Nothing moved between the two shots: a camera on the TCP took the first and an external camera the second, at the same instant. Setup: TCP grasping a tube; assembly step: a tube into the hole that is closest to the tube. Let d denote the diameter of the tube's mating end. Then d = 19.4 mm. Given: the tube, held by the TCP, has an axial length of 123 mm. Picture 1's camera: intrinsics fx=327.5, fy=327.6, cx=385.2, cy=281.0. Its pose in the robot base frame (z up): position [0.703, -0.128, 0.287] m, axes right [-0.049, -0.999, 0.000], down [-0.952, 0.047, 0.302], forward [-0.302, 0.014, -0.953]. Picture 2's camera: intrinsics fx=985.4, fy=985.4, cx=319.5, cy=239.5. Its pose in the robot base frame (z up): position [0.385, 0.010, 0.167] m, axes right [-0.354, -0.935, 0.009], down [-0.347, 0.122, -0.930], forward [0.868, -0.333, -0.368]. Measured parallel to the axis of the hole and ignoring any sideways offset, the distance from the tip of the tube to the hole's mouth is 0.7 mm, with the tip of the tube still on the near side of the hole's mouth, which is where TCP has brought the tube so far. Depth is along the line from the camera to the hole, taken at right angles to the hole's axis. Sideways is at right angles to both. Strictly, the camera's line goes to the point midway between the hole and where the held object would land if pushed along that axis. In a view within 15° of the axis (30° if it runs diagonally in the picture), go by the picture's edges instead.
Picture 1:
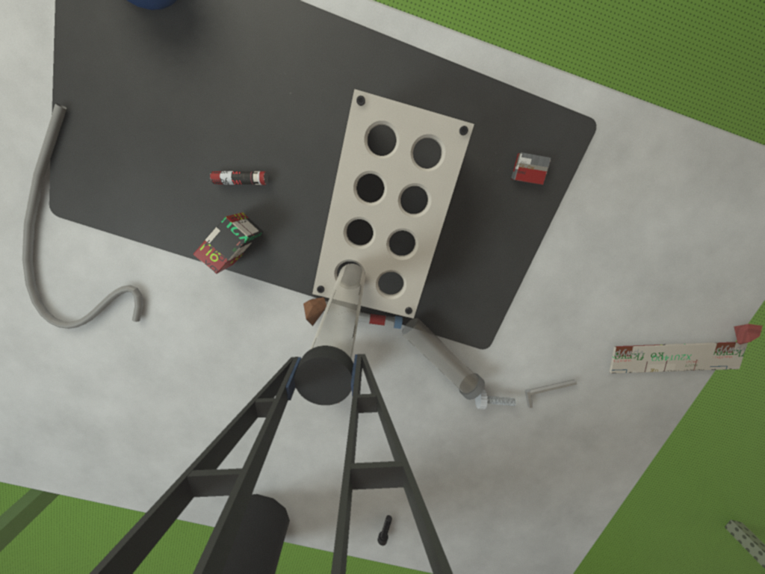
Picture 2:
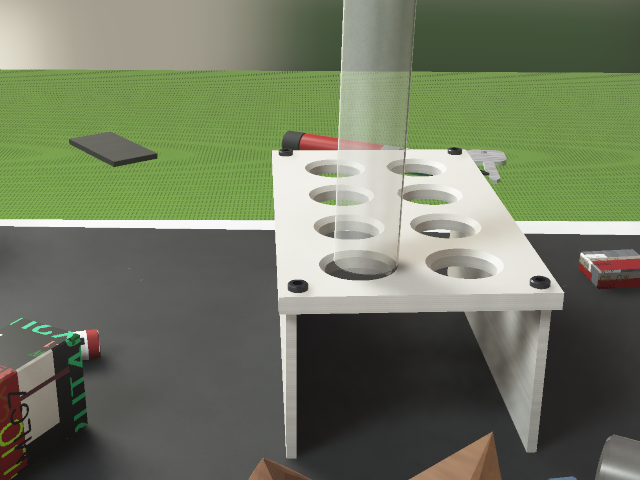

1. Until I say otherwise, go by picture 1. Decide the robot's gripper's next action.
Swing the tube's back end 3° toward the viewer, pivoting on its leading end. Shift the tube 2.3 mm to the left. Then guide it straight in.
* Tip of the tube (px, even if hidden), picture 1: (352, 275)
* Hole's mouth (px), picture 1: (349, 274)
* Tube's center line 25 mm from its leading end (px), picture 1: (349, 288)
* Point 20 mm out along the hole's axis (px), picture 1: (346, 282)
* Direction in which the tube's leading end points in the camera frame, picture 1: [0.00, -0.36, 0.93]
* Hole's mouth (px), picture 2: (358, 264)
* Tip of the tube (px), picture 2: (365, 262)
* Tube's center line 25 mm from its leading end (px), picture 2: (370, 185)
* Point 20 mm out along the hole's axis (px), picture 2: (359, 201)
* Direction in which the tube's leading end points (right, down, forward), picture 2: [-0.03, 0.91, 0.42]
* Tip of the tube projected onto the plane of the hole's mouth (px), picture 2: (365, 264)
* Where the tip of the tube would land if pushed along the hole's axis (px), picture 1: (352, 275)
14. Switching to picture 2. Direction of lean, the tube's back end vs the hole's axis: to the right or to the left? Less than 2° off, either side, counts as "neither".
neither
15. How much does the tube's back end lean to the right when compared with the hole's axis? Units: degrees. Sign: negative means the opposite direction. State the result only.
1
